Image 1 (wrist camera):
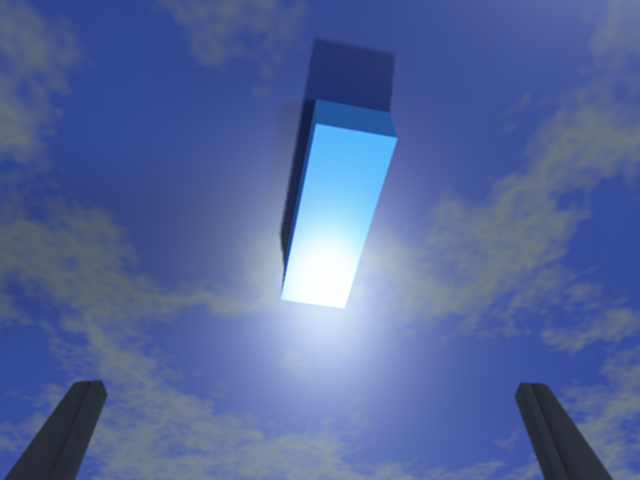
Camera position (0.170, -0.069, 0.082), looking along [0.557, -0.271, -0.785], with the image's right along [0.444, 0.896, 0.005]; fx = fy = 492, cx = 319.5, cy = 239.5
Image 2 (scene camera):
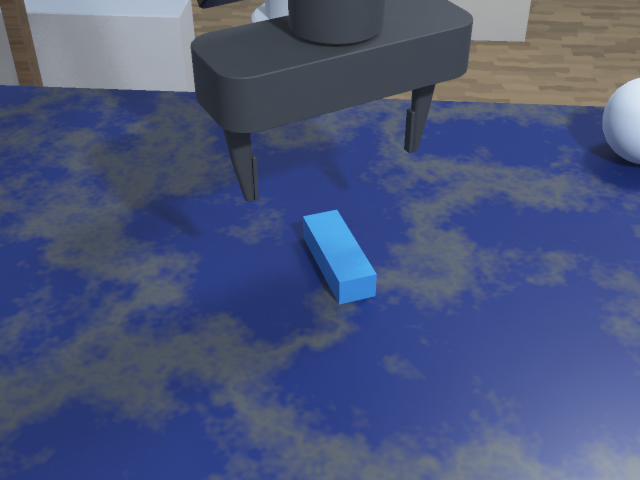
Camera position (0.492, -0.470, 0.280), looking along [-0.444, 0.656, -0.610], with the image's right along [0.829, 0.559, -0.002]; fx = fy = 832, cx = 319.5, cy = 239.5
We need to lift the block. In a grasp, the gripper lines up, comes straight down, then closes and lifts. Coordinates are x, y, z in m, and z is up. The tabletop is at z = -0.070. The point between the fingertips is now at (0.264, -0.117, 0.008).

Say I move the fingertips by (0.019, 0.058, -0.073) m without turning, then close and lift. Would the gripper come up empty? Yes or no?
Yes

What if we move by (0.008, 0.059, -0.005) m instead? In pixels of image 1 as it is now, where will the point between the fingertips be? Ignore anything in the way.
(549, 320)

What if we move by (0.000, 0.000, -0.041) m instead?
(313, 276)

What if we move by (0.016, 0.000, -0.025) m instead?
(335, 346)

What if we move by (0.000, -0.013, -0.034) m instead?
(274, 306)

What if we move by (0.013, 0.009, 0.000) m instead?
(365, 404)
